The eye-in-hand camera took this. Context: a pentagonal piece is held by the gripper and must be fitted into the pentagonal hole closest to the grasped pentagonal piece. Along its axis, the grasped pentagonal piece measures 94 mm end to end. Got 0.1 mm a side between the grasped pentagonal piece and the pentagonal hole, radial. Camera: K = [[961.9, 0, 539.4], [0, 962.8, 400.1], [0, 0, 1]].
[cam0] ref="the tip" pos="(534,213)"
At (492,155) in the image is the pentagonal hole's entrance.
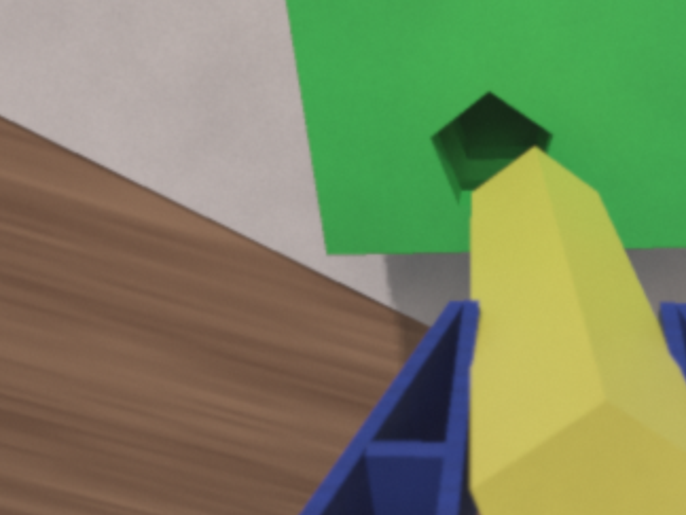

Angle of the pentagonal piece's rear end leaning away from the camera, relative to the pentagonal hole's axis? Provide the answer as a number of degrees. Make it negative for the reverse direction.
-7
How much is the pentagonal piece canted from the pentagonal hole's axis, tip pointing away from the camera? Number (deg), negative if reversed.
7
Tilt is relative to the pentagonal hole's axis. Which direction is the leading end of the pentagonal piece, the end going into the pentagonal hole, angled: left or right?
left
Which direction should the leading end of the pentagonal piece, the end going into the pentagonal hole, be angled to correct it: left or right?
right
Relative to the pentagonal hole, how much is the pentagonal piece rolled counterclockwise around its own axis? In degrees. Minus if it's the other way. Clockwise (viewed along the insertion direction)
-2
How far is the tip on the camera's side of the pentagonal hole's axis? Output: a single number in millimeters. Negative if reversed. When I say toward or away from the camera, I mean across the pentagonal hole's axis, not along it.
-5.8
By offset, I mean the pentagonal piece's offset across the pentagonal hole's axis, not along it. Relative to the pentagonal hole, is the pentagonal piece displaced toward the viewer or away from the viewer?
Away from the viewer
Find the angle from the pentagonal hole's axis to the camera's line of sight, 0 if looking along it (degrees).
19 degrees
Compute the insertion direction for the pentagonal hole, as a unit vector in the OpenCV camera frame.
[0.01, -0.55, 0.84]
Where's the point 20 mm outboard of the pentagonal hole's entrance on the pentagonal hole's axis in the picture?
(486,198)
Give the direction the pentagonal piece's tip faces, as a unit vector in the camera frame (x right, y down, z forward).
[-0.06, -0.44, 0.89]
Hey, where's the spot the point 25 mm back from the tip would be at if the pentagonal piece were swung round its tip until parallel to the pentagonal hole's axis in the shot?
(533,278)
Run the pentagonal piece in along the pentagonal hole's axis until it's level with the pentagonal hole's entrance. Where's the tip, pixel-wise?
(535,191)
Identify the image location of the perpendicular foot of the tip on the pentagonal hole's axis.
(489,175)
